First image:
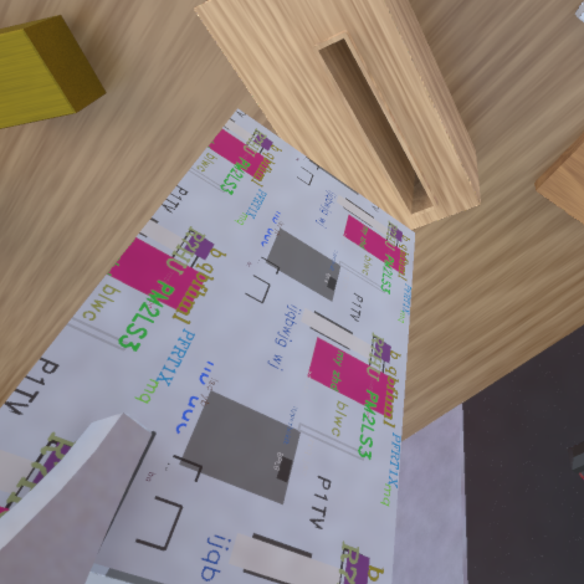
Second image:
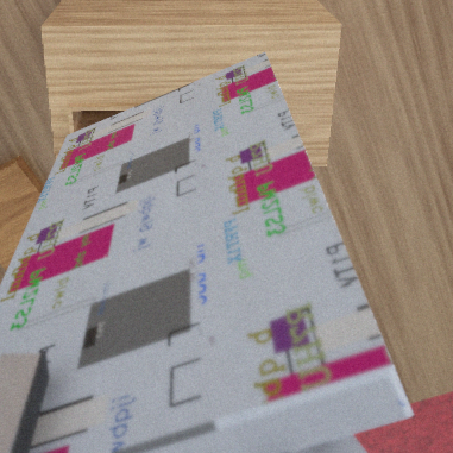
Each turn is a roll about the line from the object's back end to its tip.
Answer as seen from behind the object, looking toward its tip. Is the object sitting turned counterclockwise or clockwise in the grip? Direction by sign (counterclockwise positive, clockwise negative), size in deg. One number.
24
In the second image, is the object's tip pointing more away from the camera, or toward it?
Away
